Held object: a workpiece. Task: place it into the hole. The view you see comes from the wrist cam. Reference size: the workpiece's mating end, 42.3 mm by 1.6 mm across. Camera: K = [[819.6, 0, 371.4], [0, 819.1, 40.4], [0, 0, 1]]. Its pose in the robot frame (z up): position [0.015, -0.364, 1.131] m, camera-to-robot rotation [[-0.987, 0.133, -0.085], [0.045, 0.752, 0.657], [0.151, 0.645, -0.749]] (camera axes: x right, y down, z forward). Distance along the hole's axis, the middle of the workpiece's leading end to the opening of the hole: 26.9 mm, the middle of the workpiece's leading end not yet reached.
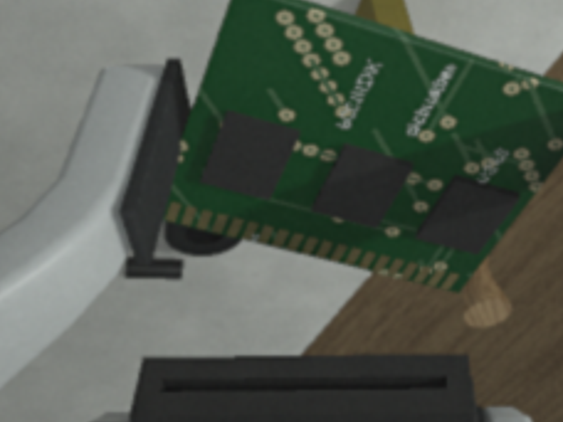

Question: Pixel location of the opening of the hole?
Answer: (304, 383)
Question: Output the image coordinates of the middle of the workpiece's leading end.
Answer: (313, 253)
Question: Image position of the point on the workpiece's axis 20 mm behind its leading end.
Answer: (367, 155)
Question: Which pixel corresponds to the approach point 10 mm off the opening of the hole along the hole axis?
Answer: (300, 345)
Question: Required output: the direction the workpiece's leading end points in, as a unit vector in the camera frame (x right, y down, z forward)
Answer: [-0.36, 0.73, 0.58]
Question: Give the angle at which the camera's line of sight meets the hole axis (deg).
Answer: 31
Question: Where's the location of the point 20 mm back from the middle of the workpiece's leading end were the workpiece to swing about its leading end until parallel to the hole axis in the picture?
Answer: (305, 144)
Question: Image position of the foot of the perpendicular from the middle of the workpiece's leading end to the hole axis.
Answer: (293, 270)
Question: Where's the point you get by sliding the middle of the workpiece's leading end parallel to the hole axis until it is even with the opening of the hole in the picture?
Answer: (320, 366)
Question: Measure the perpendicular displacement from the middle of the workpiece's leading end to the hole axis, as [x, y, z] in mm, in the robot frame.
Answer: [2.8, -0.3, 2.4]
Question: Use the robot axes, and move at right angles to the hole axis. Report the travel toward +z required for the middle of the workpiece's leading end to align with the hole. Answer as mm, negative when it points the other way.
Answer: 2.4
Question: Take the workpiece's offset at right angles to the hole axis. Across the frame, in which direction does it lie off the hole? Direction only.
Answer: right
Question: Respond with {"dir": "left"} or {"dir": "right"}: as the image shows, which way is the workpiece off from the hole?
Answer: {"dir": "right"}
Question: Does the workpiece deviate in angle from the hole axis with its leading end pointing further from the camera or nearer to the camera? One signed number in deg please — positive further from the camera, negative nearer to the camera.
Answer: 4
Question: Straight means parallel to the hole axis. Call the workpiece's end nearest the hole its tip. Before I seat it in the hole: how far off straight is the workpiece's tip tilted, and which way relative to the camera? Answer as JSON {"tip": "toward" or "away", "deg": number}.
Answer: {"tip": "away", "deg": 4}
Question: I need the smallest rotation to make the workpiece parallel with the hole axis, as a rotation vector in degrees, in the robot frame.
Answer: [4, -2, 21]
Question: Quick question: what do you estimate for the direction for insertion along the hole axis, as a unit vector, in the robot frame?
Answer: [0.05, 1.00, 0.06]
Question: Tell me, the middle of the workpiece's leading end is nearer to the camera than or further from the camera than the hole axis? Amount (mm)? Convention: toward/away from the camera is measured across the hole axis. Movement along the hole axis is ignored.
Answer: 2.5 mm further
